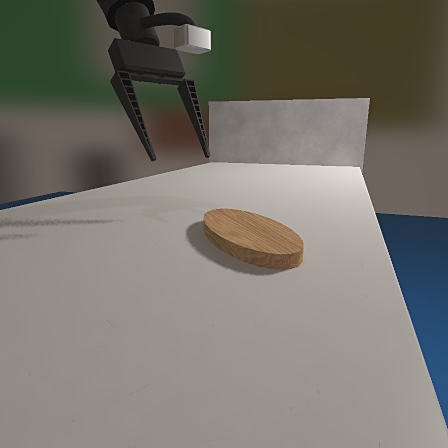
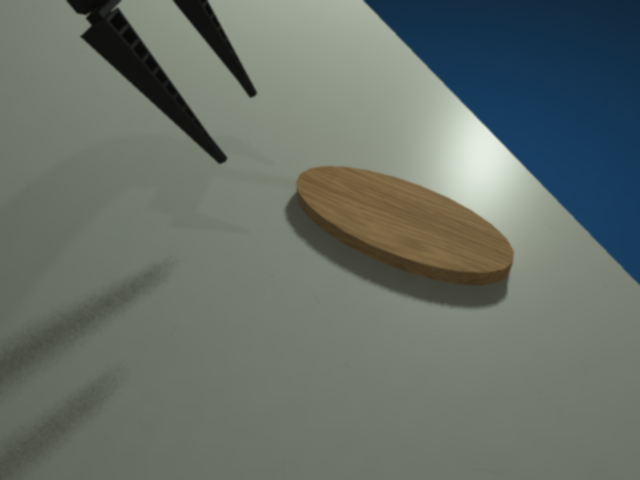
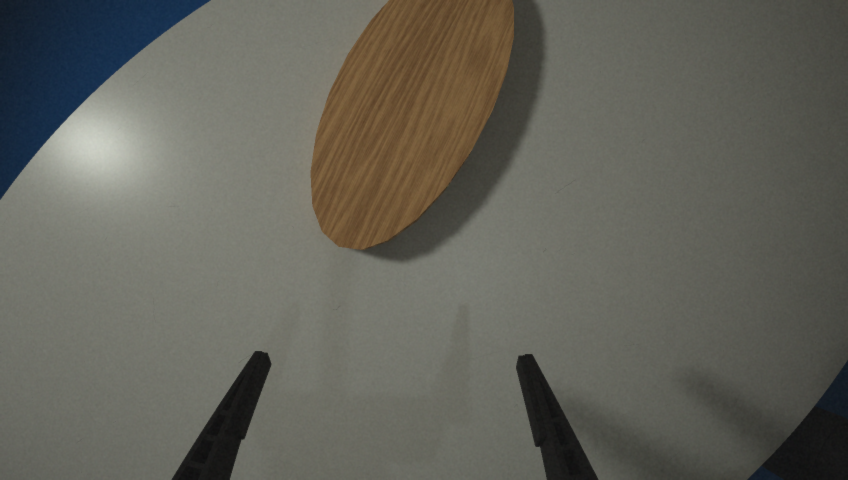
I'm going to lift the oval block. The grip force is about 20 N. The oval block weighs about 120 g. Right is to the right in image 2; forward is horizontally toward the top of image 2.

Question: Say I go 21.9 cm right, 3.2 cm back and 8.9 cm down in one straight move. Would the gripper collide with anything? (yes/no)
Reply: yes
